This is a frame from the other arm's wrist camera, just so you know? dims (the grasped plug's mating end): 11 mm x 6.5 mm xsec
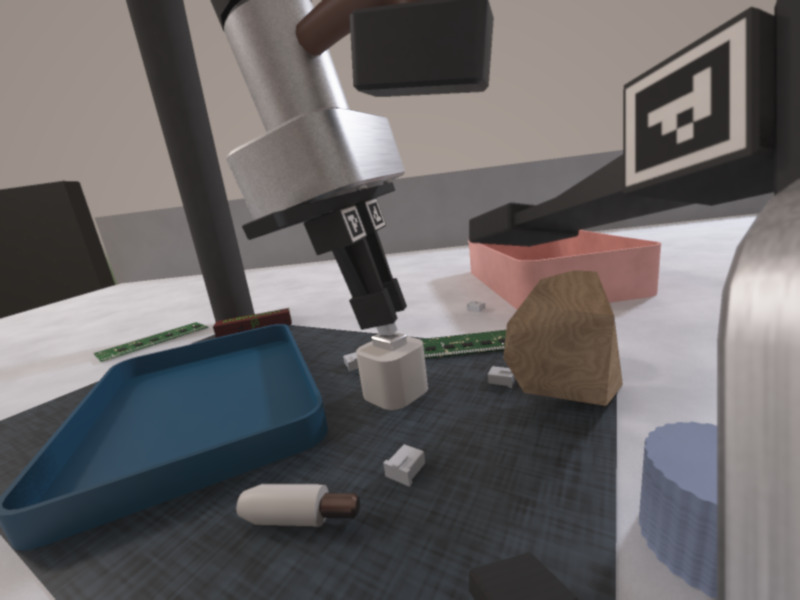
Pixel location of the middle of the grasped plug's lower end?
(388, 332)
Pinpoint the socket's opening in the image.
(388, 335)
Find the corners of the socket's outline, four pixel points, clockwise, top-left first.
(377, 336), (386, 332), (399, 335), (391, 339)
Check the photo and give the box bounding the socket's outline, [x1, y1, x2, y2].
[377, 332, 399, 339]
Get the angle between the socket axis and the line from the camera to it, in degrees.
69
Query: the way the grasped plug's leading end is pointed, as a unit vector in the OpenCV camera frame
[0.33, 0.90, 0.27]
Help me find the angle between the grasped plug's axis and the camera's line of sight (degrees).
71
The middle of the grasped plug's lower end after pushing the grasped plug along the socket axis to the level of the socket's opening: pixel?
(389, 341)
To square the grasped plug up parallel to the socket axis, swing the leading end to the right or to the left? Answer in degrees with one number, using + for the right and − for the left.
-13
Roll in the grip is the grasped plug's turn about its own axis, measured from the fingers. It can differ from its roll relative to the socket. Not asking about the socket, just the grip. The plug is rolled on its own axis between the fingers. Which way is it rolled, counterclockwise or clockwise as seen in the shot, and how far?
Clockwise, 27°
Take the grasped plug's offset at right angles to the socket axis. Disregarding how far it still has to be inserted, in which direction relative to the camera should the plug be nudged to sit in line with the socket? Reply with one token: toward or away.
away
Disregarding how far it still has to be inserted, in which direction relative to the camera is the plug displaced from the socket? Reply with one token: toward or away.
toward
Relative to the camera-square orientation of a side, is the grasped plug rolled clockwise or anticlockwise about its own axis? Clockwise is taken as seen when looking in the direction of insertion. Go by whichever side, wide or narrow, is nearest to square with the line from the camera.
Anticlockwise
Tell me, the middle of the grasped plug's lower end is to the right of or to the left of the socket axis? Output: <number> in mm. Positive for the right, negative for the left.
0.1
